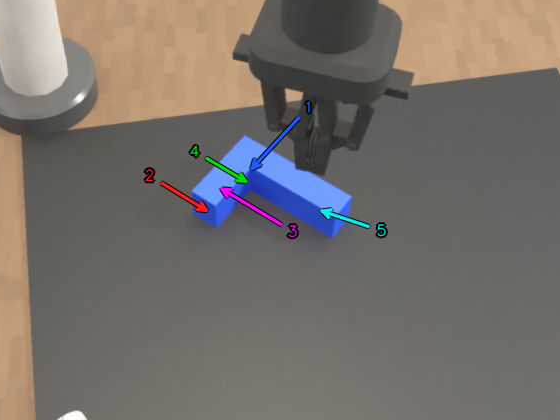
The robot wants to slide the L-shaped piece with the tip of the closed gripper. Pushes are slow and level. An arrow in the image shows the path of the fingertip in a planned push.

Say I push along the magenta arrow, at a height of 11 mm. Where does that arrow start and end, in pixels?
From (280, 224) to (222, 189)

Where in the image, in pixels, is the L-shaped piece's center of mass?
(267, 187)

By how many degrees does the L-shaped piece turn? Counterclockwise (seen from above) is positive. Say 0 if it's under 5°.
-18
